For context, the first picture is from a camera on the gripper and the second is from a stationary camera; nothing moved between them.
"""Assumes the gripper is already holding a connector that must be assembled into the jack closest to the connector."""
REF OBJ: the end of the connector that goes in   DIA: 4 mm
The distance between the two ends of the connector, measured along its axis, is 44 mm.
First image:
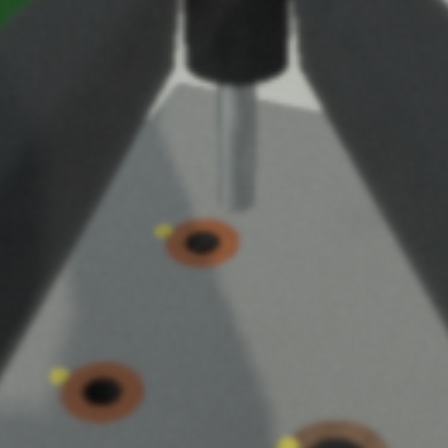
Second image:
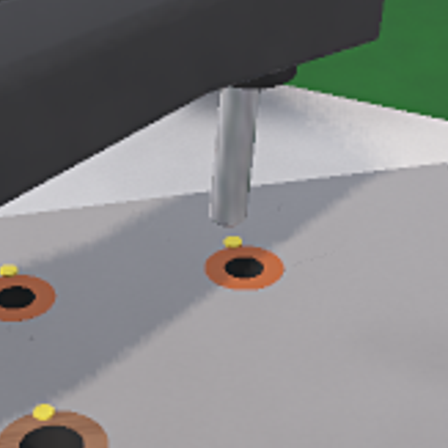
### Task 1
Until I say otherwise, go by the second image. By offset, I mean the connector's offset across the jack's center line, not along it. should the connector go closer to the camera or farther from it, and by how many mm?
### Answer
farther from the camera, 7 mm

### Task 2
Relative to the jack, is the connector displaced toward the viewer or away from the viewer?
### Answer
Toward the viewer

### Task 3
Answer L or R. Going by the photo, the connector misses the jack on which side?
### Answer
L

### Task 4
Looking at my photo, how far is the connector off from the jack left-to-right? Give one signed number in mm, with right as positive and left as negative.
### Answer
-2 mm

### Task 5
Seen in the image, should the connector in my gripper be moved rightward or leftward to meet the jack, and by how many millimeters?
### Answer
Rightward, 2 mm

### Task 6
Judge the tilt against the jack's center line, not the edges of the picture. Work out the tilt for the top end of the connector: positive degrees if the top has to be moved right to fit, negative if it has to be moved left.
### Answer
-5°

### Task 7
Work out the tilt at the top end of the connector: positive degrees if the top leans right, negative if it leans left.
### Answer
+5°
